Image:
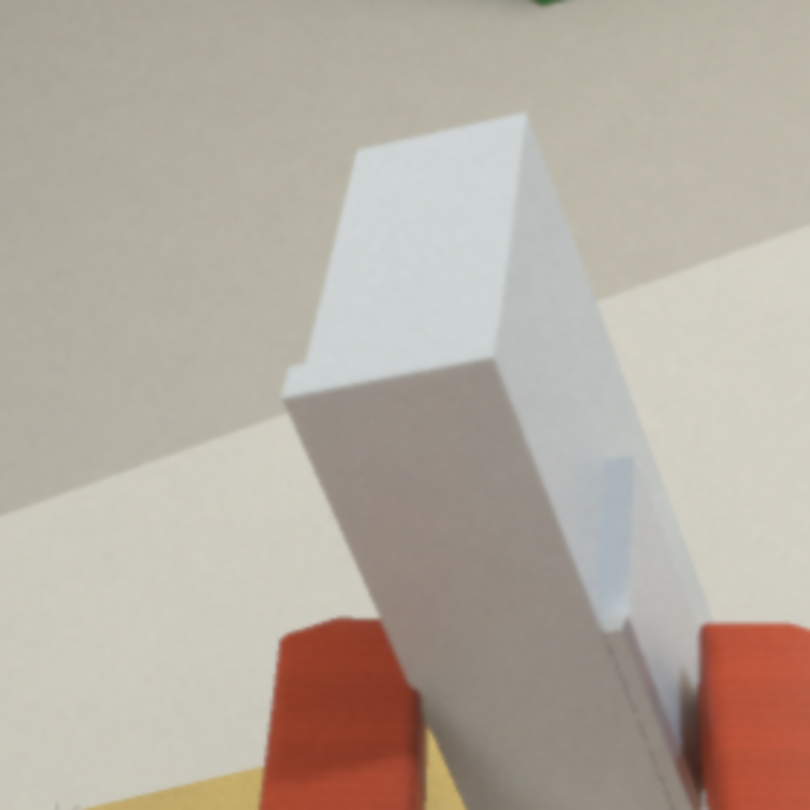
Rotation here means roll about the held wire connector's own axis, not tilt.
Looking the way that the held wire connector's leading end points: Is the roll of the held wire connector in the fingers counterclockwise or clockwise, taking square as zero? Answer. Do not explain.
Counterclockwise

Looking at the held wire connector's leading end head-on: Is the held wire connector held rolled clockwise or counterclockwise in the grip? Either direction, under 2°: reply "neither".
Clockwise

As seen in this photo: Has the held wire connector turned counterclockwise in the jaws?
Yes
